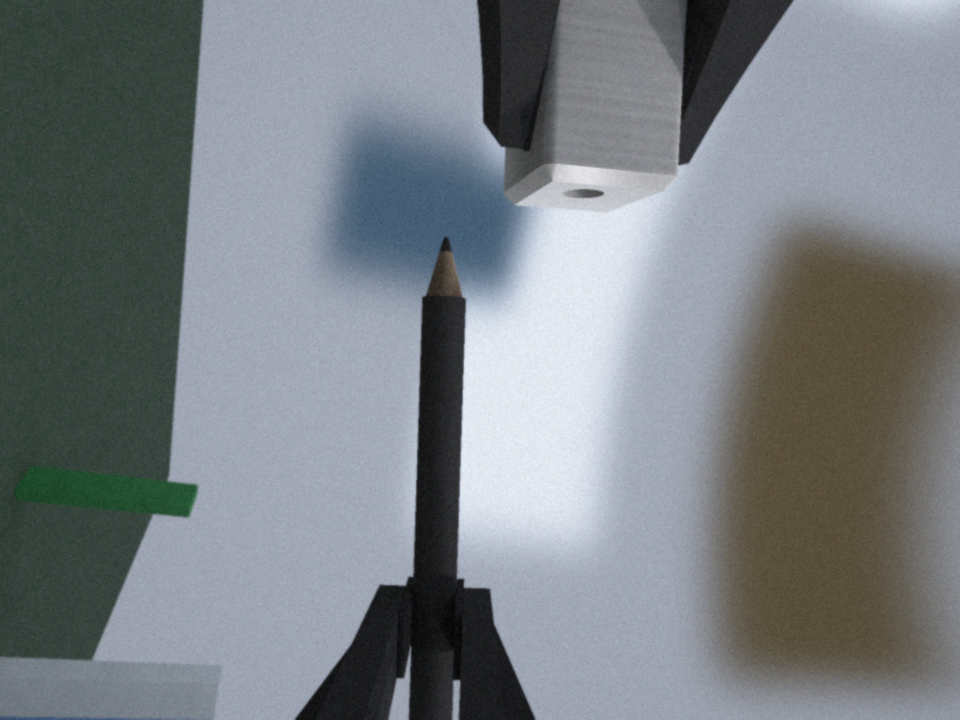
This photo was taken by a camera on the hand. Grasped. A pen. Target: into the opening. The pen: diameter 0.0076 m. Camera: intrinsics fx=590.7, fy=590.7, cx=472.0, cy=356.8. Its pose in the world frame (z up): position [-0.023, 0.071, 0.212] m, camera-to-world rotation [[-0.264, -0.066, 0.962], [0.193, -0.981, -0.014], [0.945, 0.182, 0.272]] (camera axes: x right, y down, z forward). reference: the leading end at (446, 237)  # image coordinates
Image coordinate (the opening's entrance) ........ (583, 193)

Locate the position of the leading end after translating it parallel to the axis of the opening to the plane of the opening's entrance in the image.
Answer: (448, 172)
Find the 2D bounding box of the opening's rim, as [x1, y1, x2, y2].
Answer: [562, 189, 604, 198]
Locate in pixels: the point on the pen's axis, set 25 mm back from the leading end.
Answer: (441, 381)
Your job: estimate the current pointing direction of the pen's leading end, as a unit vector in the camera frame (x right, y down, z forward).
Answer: [0.03, -1.00, -0.01]
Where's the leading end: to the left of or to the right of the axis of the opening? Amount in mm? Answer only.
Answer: 24.7 mm left
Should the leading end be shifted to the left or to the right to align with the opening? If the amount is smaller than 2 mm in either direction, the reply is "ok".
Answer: right
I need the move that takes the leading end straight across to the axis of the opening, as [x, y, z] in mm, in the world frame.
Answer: [5.9, 4.7, 27.9]
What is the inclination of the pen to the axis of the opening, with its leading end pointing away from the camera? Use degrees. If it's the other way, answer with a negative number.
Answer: 3
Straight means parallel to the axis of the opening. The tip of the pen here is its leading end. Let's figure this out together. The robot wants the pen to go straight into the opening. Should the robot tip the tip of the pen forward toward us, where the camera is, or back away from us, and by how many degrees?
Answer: Forward toward us, 3 degrees.
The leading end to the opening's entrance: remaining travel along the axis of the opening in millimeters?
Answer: 11.1 mm
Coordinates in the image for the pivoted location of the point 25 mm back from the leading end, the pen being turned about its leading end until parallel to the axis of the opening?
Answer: (441, 380)
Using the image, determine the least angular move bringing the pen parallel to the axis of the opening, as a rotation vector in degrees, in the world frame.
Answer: [-1, 0, 3]
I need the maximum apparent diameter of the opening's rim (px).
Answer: 42
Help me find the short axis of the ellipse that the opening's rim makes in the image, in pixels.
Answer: 9
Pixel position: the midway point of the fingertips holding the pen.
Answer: (435, 605)
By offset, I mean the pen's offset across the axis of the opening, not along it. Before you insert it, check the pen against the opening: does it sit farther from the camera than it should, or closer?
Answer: Closer
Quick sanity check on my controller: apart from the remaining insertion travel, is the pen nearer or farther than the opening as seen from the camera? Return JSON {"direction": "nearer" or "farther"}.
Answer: {"direction": "nearer"}
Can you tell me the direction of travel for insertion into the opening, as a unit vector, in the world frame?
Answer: [0.00, 0.99, -0.17]
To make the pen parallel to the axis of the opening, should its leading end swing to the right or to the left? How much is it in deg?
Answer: 0°
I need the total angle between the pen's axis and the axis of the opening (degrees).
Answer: 3
